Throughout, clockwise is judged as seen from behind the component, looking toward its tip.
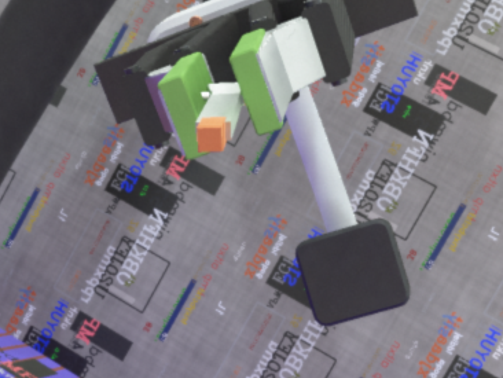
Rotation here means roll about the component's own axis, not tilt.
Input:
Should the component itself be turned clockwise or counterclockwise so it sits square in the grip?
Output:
Clockwise
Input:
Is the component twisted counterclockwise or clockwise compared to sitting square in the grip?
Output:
Counterclockwise
